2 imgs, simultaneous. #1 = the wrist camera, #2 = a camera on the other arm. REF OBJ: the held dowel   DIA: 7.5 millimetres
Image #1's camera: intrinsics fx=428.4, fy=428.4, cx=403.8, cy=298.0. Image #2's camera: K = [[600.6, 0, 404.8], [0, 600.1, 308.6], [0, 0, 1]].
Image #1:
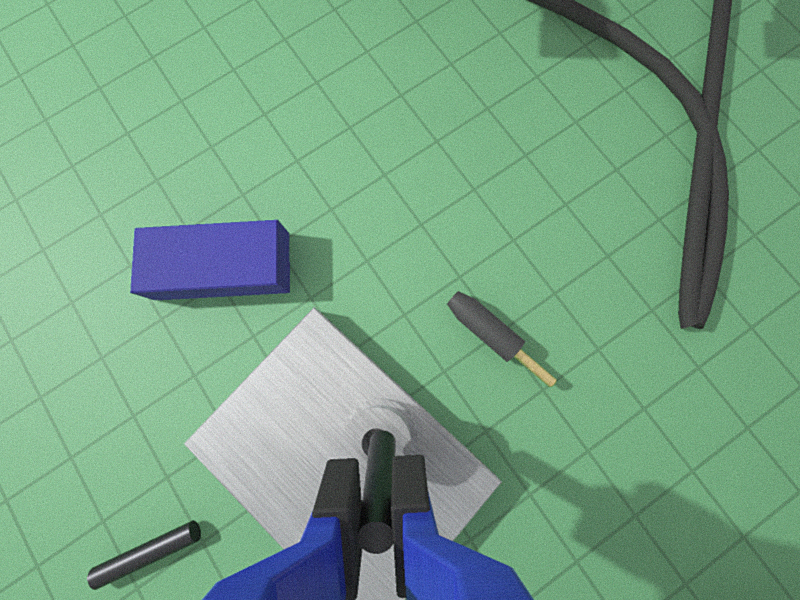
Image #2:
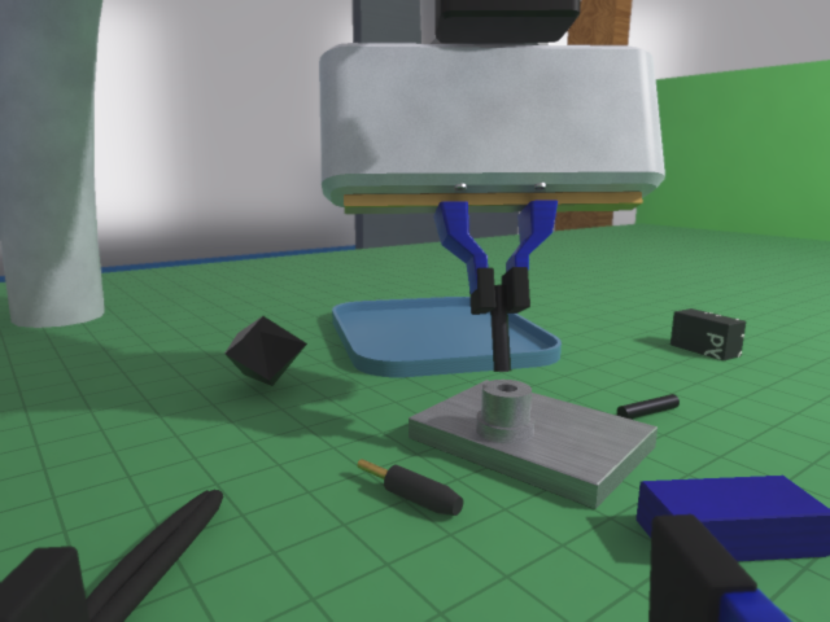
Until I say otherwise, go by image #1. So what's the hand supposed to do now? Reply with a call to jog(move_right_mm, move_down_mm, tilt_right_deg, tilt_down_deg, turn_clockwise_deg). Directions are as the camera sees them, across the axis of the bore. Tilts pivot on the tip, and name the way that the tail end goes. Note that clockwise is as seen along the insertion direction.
jog(-2.6, 1.5, -2, -22, 0)
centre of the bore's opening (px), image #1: (376, 443)
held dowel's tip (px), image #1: (382, 442)
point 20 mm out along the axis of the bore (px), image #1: (369, 454)
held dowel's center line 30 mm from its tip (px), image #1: (377, 513)
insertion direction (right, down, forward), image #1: [0.02, 0.18, 0.98]
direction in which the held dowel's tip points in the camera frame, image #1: [-0.01, -0.19, 0.98]
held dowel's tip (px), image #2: (502, 371)
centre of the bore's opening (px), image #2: (506, 387)
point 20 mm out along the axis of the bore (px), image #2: (509, 343)
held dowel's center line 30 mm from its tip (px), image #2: (498, 302)
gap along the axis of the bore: 8 mm
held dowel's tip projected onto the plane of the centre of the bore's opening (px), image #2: (501, 389)
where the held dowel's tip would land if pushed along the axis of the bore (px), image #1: (384, 438)
